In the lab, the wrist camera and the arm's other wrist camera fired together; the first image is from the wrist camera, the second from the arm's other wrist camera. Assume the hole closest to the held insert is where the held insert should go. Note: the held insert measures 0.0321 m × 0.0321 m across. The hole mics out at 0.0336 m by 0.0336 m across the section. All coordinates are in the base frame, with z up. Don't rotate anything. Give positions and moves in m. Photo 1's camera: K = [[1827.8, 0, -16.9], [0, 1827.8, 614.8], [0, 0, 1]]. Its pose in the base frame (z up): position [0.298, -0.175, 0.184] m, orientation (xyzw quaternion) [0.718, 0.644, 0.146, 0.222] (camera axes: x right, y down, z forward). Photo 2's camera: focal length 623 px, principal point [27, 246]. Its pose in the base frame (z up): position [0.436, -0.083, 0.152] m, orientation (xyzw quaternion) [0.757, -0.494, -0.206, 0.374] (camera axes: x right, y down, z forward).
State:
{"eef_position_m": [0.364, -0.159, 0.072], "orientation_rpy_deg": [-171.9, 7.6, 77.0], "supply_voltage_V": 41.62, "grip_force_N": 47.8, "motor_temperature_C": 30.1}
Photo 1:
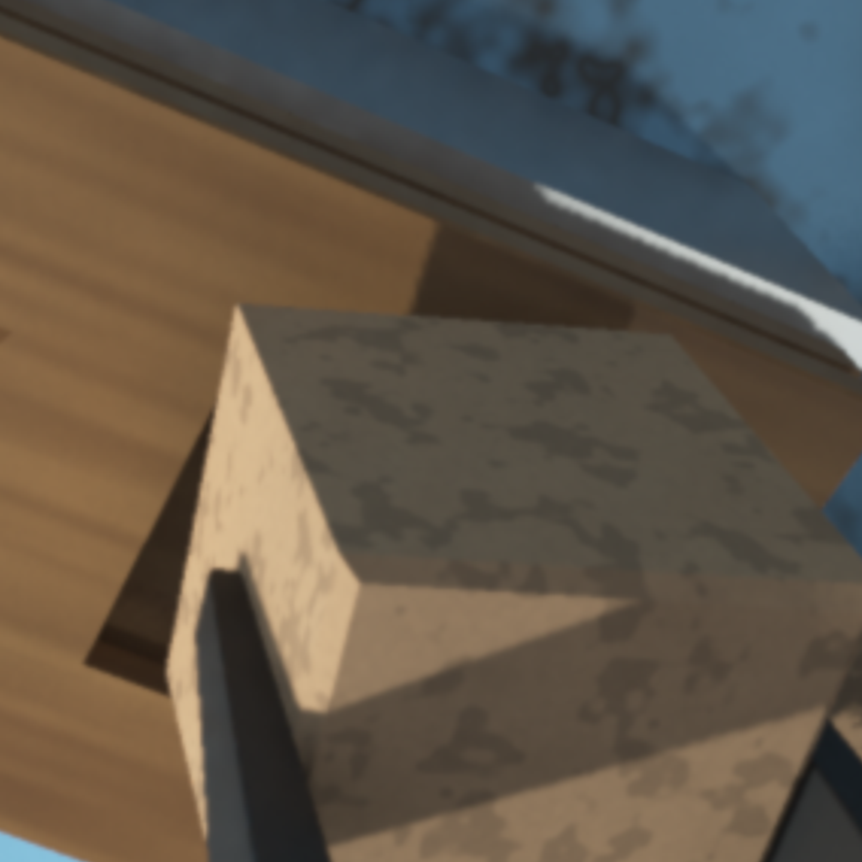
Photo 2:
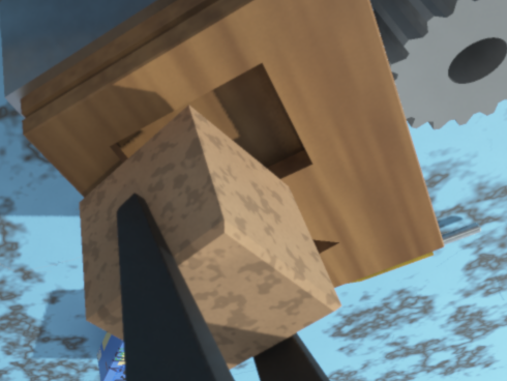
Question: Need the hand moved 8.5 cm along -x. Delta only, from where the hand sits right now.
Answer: [-0.085, 0.000, 0.000]
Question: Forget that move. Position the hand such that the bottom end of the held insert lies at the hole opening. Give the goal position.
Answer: [0.373, -0.163, 0.068]
